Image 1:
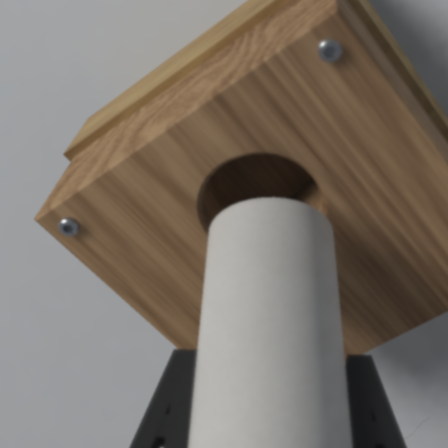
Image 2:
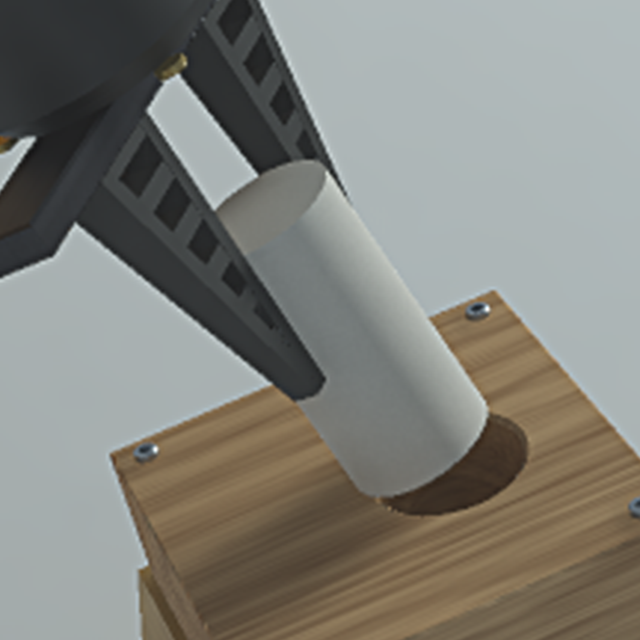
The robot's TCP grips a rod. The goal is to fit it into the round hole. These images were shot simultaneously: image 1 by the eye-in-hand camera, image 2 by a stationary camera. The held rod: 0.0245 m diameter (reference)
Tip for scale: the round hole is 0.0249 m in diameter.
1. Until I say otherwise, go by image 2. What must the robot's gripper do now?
Tilt the rod's back end 16 deg right and 6 deg towards the camera, pivoting on its tip. Move the rod 3.2 mm right and 0.7 mm away from the camera. Then slide it straight in.
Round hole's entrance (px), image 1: [262, 208]
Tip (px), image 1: [271, 236]
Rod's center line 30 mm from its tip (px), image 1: [270, 394]
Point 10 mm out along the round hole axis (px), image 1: [259, 240]
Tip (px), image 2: [420, 443]
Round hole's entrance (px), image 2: [446, 462]
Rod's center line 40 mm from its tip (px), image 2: [288, 253]
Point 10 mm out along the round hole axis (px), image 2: [432, 412]
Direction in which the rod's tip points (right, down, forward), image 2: [0.54, 0.77, 0.34]
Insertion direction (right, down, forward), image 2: [0.28, 0.84, 0.47]
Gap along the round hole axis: 5.5 mm
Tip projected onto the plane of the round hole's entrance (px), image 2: [428, 470]
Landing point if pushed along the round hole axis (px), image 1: [271, 219]
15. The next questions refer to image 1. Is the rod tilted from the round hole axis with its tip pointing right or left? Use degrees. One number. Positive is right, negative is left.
-2
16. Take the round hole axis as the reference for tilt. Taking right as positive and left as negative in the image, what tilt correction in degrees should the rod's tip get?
2°
